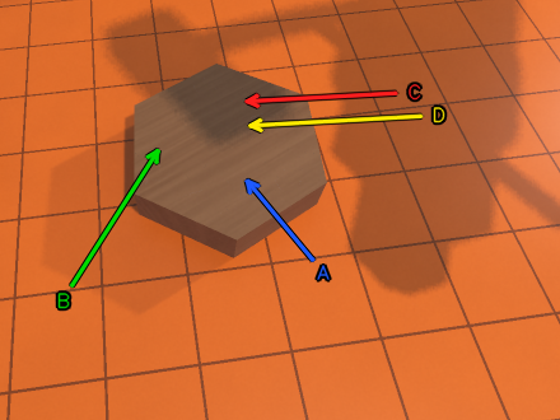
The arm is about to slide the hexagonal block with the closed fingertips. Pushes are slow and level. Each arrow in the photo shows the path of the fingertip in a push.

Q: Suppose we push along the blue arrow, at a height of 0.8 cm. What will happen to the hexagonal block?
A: It slides along with almost no turn.
